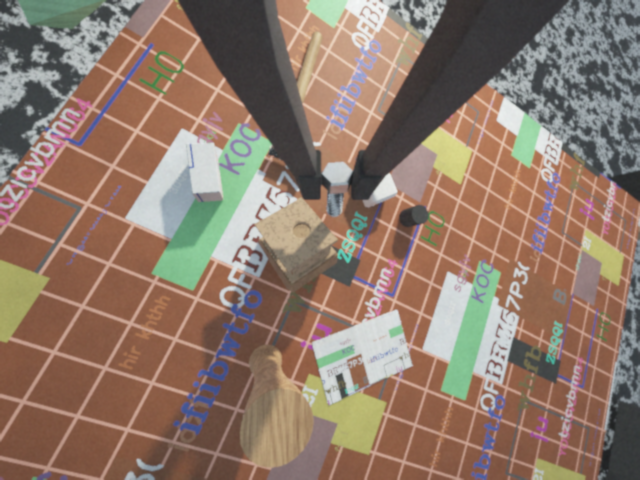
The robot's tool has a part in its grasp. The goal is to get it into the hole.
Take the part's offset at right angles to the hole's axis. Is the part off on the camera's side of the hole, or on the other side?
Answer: the other side
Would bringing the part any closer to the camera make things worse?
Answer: No
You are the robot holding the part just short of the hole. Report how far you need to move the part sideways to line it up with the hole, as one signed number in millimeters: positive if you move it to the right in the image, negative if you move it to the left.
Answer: -22 mm
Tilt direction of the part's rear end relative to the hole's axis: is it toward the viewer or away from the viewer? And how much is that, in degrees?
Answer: toward, 1 degree
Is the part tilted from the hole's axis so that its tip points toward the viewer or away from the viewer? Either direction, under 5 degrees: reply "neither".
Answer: neither
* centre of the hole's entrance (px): (301, 229)
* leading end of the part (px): (334, 210)
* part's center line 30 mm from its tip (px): (336, 178)
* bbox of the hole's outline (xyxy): [292, 222, 309, 237]
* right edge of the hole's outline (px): (309, 229)
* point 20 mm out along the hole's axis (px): (298, 211)
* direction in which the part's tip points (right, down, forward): [0.00, 0.47, 0.88]
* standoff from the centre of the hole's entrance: 8 mm
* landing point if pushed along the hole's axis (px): (333, 217)
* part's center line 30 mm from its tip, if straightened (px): (337, 178)
